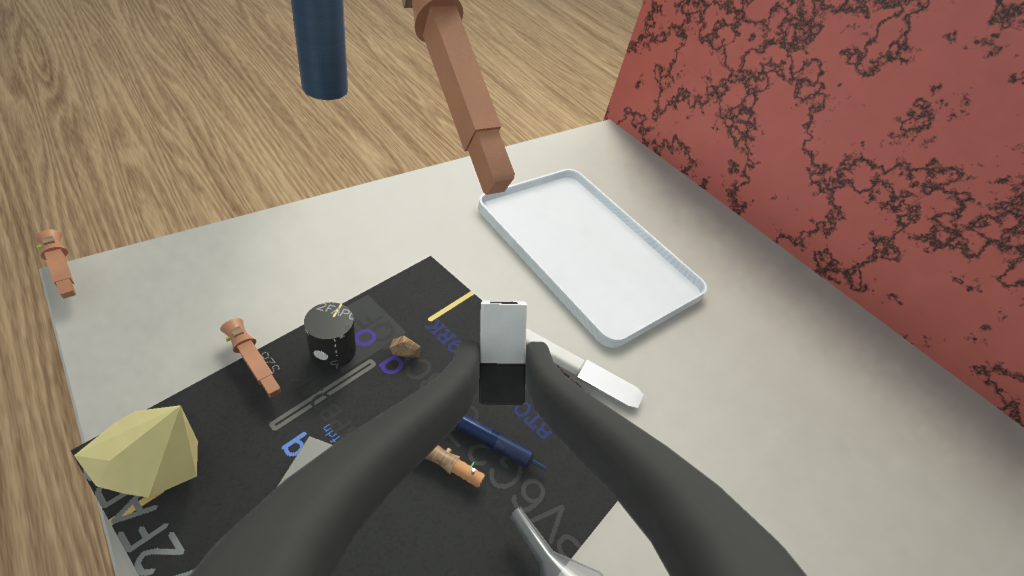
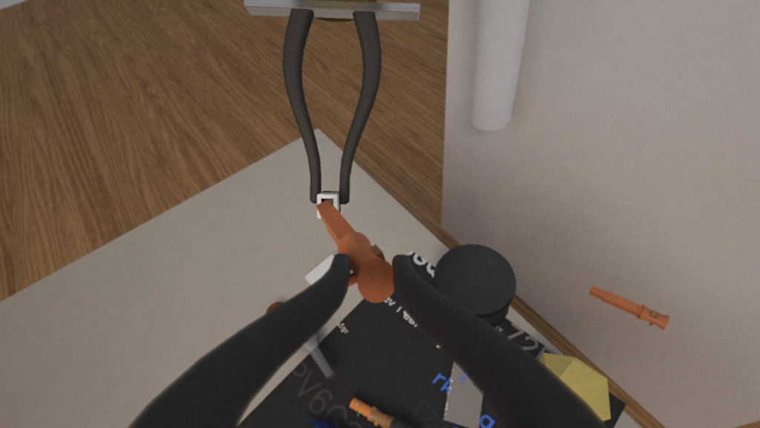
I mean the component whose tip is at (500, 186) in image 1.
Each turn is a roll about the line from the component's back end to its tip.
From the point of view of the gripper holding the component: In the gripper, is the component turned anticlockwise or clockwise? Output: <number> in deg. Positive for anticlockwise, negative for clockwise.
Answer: +20

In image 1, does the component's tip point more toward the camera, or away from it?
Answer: toward
